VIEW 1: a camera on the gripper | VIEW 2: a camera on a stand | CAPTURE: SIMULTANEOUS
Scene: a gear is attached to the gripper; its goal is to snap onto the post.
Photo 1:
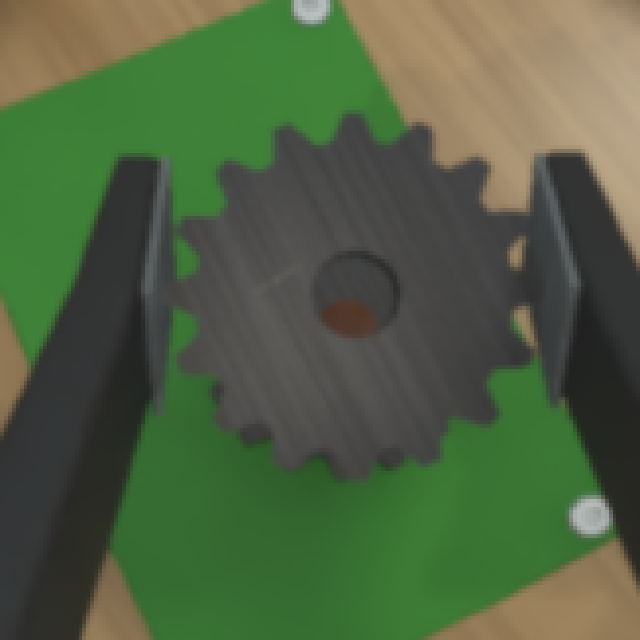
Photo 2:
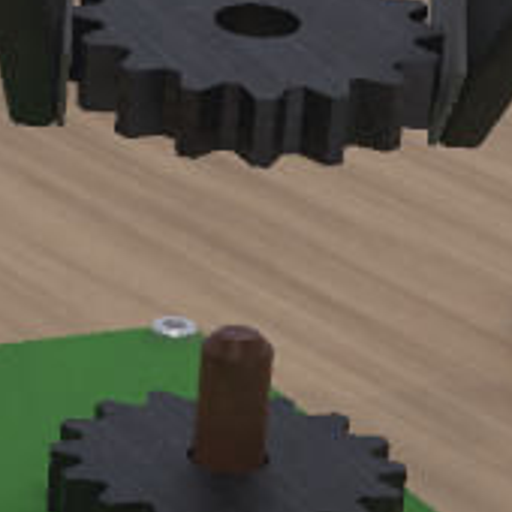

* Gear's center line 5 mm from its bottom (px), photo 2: x=254, y=46
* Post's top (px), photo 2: x=238, y=332
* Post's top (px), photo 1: x=347, y=327
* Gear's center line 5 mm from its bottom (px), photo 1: x=354, y=296

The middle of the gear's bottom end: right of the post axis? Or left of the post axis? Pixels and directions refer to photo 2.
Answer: Left

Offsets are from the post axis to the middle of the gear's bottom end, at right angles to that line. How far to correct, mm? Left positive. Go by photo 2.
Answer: -1 mm
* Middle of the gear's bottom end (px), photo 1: x=351, y=298
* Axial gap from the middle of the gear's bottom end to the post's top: 31 mm
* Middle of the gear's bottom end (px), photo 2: x=251, y=86
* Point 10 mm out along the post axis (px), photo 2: x=245, y=252
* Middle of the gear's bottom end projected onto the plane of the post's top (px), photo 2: x=230, y=335

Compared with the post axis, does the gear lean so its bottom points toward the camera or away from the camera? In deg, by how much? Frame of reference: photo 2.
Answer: Away, 7.6°

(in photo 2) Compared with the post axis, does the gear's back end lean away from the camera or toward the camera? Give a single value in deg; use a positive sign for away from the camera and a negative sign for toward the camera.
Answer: -7.6

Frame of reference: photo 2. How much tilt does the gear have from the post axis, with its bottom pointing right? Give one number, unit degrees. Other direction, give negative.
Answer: -0.4

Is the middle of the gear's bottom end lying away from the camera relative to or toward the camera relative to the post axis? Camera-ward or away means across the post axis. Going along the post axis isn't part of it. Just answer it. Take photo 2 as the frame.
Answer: Toward
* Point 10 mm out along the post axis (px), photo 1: x=351, y=316
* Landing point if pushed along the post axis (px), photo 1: x=340, y=335
